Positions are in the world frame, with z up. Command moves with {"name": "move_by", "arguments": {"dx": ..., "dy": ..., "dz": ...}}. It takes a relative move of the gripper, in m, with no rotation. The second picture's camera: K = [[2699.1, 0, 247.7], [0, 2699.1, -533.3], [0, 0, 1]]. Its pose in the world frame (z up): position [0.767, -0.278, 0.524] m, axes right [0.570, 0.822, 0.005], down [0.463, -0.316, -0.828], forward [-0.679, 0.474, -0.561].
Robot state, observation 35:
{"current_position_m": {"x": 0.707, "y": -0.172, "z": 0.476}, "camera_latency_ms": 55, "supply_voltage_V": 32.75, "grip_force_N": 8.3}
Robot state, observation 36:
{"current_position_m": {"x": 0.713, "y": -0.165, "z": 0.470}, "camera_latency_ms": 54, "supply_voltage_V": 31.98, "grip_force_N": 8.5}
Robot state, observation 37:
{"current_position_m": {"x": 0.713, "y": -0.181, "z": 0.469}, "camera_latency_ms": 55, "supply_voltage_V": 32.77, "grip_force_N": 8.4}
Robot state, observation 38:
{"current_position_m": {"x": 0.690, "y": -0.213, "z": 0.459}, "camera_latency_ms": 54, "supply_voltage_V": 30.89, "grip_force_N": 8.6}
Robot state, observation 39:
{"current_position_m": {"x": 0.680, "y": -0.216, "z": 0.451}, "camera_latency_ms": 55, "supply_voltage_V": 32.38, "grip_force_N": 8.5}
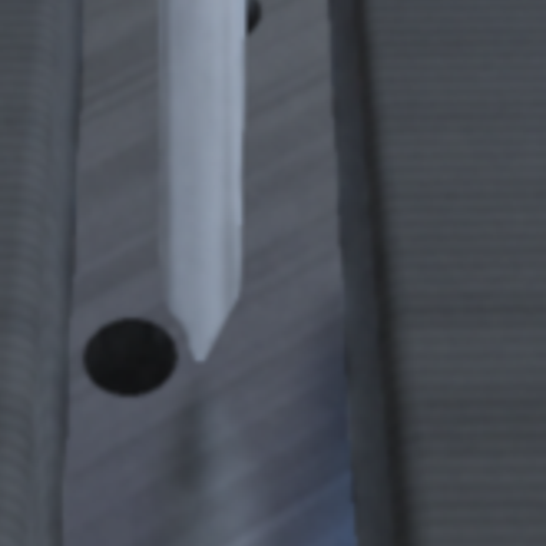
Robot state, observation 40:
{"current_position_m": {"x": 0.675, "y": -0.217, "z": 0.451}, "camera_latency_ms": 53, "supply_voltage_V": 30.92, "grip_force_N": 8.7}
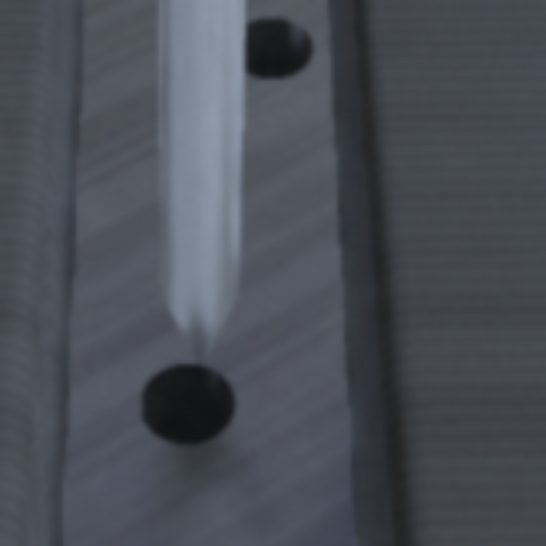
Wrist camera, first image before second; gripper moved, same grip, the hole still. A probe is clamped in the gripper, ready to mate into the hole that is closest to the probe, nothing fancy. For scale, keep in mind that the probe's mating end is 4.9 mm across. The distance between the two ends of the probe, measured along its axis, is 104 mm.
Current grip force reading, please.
8.7 N
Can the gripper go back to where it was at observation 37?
{"name": "move_by", "arguments": {"dx": 0.038, "dy": 0.036, "dz": 0.018}}
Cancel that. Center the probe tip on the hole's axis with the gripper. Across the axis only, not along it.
{"name": "move_by", "arguments": {"dx": 0.002, "dy": -0.002, "dz": 0.000}}
